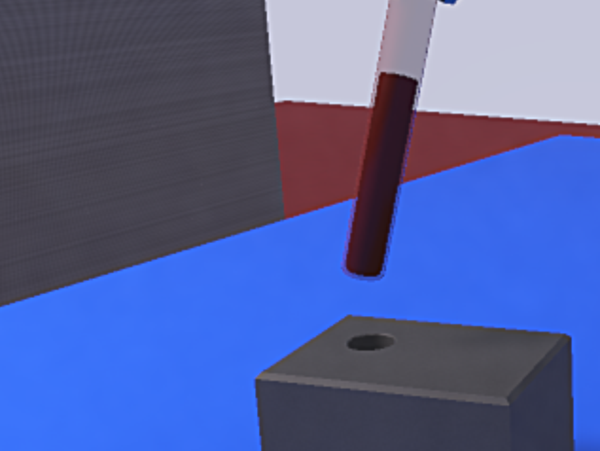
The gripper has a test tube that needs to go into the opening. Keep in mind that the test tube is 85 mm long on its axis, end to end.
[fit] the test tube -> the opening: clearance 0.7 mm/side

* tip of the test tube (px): (362, 273)
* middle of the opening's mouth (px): (371, 341)
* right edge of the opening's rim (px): (395, 339)
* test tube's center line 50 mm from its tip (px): (401, 64)
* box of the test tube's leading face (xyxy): [342, 266, 382, 281]
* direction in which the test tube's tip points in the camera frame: [-0.22, 0.94, 0.27]
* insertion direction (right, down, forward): [0.02, 0.96, 0.27]
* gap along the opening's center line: 18.3 mm
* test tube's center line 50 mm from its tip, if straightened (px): (347, 58)
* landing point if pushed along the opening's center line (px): (367, 347)
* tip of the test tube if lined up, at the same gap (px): (366, 268)

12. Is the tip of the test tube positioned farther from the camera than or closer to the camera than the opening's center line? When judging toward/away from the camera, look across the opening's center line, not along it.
closer

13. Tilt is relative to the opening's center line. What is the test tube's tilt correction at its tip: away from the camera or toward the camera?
The tip needs 3° toward the camera.

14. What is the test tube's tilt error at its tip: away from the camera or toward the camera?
The tip is off by 3° away from the camera.
